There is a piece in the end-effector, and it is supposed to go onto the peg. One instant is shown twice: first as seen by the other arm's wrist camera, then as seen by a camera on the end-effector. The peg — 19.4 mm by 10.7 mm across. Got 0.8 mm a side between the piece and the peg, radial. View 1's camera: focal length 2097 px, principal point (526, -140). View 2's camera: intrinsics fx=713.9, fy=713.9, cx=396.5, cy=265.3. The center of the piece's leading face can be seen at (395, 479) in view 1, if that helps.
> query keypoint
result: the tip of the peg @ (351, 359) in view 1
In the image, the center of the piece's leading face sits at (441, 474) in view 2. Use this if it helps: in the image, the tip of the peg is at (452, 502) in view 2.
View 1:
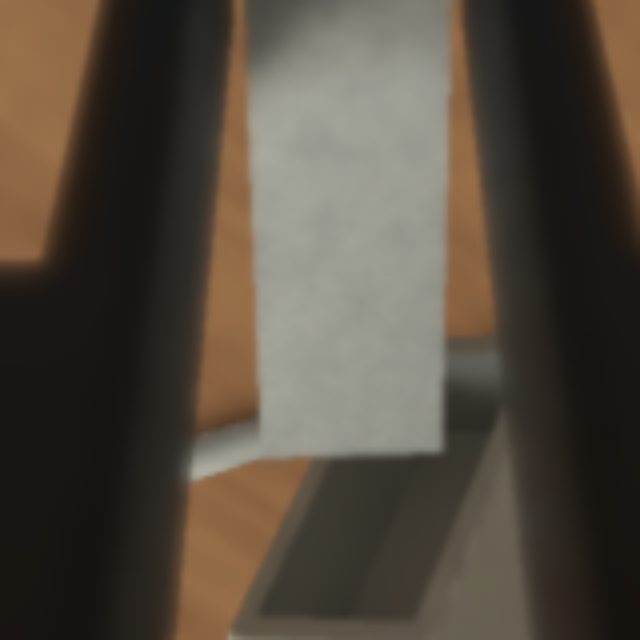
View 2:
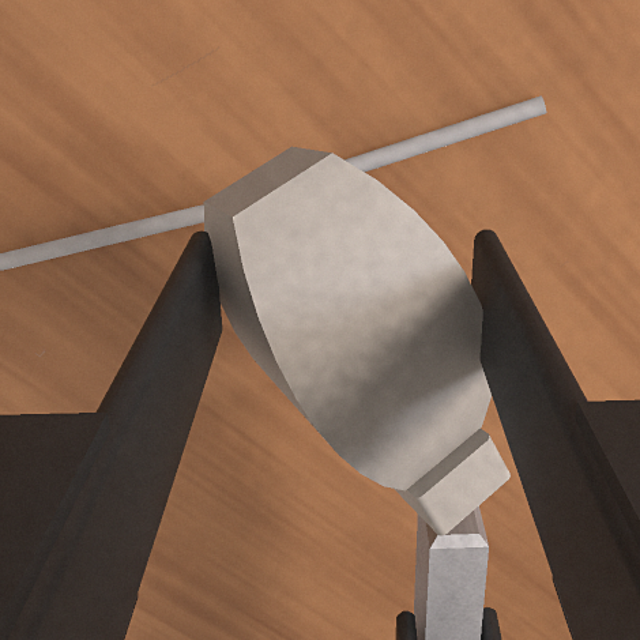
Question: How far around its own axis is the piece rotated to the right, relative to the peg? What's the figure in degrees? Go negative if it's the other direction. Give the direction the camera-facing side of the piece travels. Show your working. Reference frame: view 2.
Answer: Across its leading end, its midline runs from (407, 502) to (474, 446)
Matched to the peg, that would run from (401, 491) to (481, 457)
So it's rolled about 25° to the right
Answer: +25
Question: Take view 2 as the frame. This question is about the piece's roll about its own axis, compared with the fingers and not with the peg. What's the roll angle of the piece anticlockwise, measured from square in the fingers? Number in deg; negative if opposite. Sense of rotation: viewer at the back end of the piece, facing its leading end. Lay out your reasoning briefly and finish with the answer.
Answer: Across its leading end, its midline runs from (407, 502) to (474, 446)
Square in the fingers, that would run from (401, 490) to (481, 457)
So it's rolled about 26° anticlockwise
Answer: +26
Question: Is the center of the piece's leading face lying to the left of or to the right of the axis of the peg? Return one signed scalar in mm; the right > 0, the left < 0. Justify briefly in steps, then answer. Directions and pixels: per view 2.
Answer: Leading end at (441, 474), peg at (452, 502)
Gap along the axis ≈ 8.7 mm
Pushed straight on, it lands at (439, 511)
Its miss has a component of 12.8 px to the left
Scale that way ≈ 5.33 px/mm
Offset = 12.8 / 5.33 = 2.4 mm
Answer: -2.4
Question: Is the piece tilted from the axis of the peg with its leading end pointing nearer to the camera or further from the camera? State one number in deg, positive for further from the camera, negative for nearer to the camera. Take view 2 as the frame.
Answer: +6
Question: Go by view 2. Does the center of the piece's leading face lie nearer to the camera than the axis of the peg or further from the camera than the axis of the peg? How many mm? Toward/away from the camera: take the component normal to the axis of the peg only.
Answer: nearer, 2.6 mm
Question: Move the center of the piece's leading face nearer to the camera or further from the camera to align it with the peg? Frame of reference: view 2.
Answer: further
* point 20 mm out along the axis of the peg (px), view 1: (352, 575)
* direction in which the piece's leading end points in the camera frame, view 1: [-0.42, -0.78, -0.47]
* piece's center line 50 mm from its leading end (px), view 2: (308, 251)
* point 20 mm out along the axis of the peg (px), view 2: (458, 414)
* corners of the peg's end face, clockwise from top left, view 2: (428, 474), (465, 473), (479, 533), (437, 535)
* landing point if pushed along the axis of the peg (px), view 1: (395, 381)
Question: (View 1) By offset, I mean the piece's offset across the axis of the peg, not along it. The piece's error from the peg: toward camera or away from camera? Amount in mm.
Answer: Toward camera, 2.1 mm.
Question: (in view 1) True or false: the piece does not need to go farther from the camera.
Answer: False
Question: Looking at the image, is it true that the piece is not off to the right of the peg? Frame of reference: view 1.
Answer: No
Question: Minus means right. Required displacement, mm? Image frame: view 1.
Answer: 2.8 mm
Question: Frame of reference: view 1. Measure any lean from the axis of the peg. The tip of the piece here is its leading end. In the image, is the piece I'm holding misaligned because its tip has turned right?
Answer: No
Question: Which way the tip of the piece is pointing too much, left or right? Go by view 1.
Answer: It points too much to the left.
